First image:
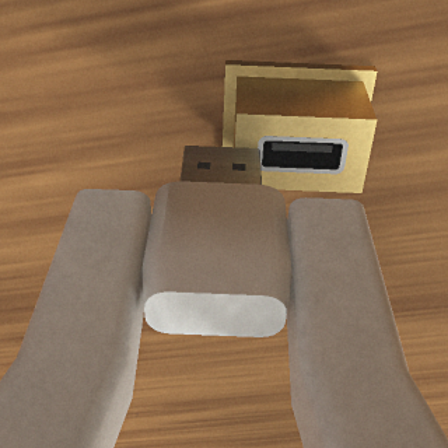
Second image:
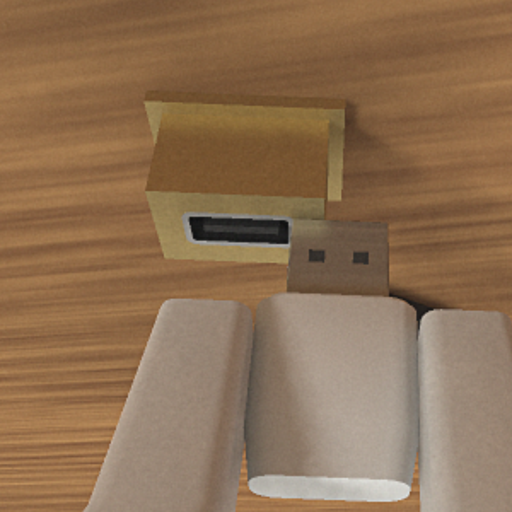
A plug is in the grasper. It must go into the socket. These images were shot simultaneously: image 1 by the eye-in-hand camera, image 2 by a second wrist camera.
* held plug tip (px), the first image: (221,157)
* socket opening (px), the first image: (301,155)
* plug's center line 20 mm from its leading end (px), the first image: (218,240)
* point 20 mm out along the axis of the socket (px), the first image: (314,237)
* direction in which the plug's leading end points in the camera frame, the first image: [0.02, -0.58, 0.81]
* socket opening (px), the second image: (239,230)
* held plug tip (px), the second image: (339,230)
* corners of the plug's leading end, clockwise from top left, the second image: (291,217), (388,221), (386,242), (292,239)
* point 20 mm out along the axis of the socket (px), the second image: (221,371)
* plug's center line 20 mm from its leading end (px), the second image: (334,372)
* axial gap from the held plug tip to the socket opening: 0.2 mm
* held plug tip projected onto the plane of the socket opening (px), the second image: (340,229)
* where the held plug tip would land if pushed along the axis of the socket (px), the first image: (221,157)
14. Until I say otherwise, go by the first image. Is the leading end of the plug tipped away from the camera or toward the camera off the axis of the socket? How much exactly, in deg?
0°
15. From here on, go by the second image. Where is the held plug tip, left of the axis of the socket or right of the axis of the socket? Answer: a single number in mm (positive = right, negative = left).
+12.6
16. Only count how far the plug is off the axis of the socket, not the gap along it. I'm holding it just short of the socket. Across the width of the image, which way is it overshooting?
To the right.
